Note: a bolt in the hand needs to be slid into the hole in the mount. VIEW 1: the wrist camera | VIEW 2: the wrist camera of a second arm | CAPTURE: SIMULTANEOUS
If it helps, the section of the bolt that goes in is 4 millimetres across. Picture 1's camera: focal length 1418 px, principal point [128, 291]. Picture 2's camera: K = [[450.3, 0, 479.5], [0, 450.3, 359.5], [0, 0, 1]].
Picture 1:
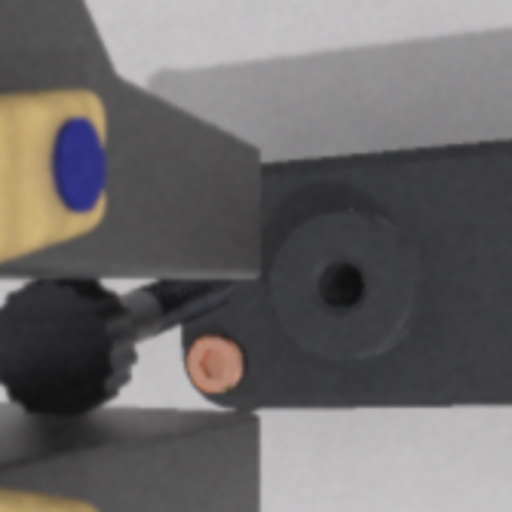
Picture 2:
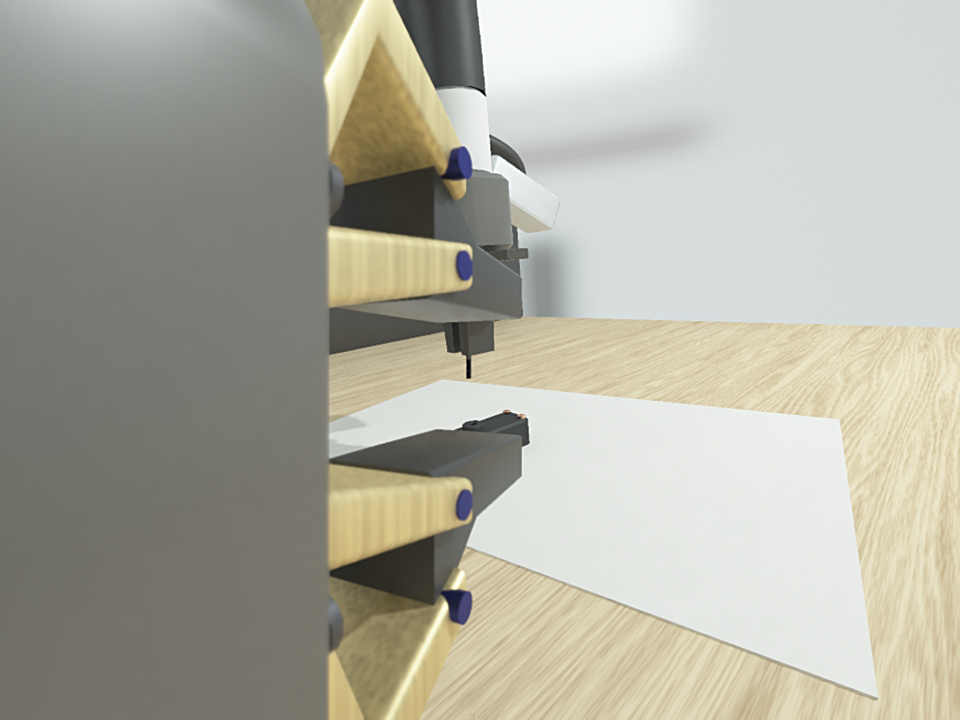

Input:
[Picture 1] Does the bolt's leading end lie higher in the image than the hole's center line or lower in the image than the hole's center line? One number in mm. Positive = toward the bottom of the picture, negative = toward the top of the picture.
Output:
+0.1

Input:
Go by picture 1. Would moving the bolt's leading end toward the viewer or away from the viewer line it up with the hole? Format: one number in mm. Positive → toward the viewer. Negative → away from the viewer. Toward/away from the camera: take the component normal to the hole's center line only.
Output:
+0.1

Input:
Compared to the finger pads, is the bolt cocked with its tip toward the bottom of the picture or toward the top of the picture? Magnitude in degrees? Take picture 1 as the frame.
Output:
Up, 9.1 degrees

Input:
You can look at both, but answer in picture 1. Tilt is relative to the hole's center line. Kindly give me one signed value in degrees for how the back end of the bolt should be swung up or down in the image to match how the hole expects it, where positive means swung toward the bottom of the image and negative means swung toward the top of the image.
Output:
-9.1°

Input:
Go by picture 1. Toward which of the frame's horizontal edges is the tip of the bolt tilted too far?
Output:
Toward the top edge
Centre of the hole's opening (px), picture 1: [338, 285]
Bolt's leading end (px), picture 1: [213, 284]
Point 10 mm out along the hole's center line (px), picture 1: [308, 284]
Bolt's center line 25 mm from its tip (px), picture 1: [75, 341]
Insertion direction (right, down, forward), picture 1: [0.44, 0.00, 0.90]
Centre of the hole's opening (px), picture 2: [473, 423]
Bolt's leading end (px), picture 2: [468, 378]
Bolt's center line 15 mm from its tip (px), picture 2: [468, 358]
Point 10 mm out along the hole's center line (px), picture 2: [471, 410]
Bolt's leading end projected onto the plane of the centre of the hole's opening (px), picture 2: [472, 423]
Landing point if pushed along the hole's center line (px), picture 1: [337, 286]

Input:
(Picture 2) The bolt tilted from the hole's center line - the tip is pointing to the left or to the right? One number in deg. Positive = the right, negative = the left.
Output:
-5.0

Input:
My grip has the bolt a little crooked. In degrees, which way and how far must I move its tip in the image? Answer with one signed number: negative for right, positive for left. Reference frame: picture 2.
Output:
-5.0°

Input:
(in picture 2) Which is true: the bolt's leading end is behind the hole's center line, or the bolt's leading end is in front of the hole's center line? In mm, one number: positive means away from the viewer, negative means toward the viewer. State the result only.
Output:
-0.1
